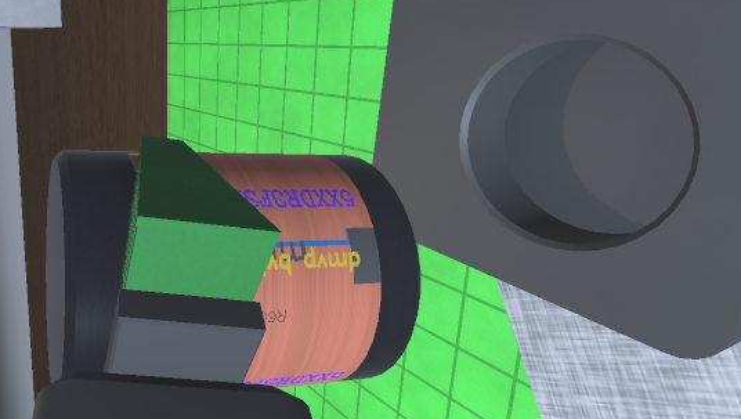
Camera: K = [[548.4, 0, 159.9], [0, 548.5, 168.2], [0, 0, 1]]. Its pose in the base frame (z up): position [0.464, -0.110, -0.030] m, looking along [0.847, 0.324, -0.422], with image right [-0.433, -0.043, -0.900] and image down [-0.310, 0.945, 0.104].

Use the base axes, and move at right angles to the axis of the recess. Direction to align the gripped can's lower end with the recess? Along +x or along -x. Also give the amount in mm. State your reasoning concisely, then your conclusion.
Move down in the image ≈ -24.3 mm, along [-0.51, 0.86, 0.00]
Move farther from the camera ≈ -19.7 mm, along [0.86, 0.51, 0.00]
x: -24.3 × -0.51 + -19.7 × 0.86 = -4.5 mm
So: -x, 4.5 mm
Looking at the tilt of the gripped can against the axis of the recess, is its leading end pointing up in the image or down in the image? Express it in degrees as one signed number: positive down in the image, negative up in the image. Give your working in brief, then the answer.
Leading end at [348, 262]
50 mm back along its center line: [189, 269]
If it were straight, that would be at [203, 296]
The difference has a component of 28.0 px up in the image
At about 3.81 px/mm, that's 28.0 / 3.81 = 7.3 mm
Its tail end leans asin(7.3 / 50) = 8° that way, so its leading end points down in the image
So: 8
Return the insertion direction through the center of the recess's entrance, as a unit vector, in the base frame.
[0.00, 0.00, -1.00]
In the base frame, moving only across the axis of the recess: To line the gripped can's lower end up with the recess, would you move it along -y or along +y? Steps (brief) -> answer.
Move down in the image ≈ -24.3 mm, along [-0.51, 0.86, 0.00]
Move farther from the camera ≈ -19.7 mm, along [0.86, 0.51, 0.00]
y: -24.3 × 0.86 + -19.7 × 0.51 = -30.9 mm
So: -y
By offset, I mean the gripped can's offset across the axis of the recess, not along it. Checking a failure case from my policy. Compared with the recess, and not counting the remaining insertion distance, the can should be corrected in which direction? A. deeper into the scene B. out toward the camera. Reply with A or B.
B
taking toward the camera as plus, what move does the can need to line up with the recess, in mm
+19.7 mm
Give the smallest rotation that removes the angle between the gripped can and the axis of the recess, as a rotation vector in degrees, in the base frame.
[-3, -11, 0]
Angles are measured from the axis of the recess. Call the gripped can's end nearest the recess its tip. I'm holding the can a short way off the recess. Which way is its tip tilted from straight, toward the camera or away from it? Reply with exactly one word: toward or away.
toward
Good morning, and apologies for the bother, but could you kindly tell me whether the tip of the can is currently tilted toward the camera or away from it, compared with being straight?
Toward
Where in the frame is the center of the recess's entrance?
[558, 143]
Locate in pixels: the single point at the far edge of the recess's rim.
[467, 166]
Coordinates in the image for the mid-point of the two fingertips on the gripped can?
[140, 241]
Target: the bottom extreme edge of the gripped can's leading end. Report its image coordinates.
[359, 368]
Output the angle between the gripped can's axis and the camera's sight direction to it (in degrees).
56°
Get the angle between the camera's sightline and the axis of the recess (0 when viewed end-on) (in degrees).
29°
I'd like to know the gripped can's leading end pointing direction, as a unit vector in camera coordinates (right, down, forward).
[0.96, 0.01, 0.26]
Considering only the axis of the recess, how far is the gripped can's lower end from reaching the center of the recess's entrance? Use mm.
83.6 mm
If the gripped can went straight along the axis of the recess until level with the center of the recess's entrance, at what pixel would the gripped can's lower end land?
[521, 222]
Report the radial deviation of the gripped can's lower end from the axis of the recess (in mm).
31.3 mm
